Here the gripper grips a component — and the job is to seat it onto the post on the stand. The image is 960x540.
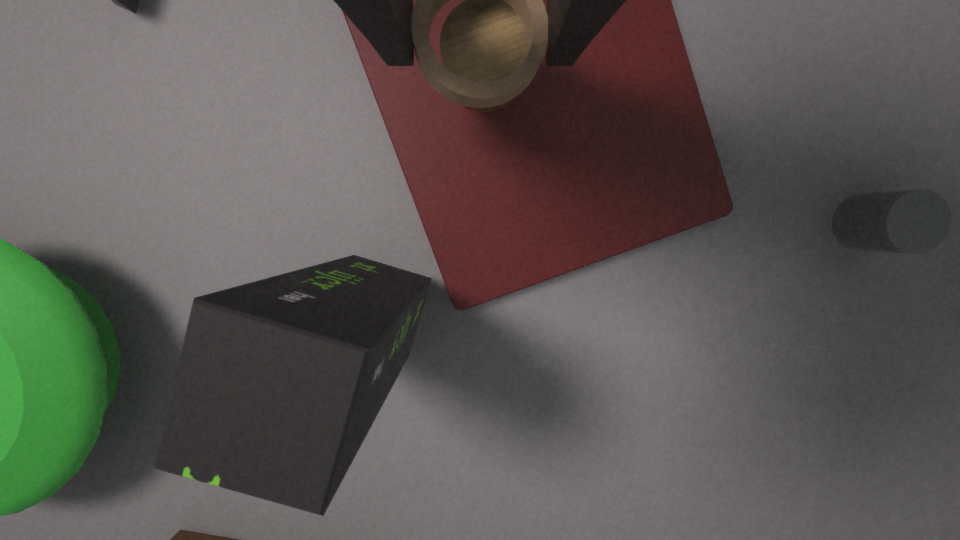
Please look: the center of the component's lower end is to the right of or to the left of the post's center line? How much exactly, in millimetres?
Left, 1.7 mm
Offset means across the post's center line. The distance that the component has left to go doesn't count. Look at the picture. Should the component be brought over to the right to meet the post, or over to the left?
right
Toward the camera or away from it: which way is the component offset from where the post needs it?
Toward
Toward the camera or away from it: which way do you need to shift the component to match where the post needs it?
Away
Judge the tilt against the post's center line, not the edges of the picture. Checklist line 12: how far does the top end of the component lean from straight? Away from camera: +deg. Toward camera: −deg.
4°
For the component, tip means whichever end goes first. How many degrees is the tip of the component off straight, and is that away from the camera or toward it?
4°, toward the camera
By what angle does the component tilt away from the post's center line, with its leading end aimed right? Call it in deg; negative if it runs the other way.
-5
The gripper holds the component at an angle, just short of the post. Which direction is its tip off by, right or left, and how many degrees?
Left, 5 degrees
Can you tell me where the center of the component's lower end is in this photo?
(478, 43)
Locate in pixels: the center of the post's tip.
(484, 43)
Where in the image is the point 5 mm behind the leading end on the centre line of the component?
(480, 34)
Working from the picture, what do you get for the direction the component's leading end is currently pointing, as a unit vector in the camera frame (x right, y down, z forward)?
[-0.08, -0.04, 1.00]
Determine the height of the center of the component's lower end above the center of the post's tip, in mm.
4.6 mm
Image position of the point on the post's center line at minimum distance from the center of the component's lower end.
(484, 36)
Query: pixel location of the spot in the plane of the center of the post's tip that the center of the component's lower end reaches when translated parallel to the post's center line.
(478, 49)
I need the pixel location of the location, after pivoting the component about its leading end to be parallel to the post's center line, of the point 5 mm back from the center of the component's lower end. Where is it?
(478, 35)
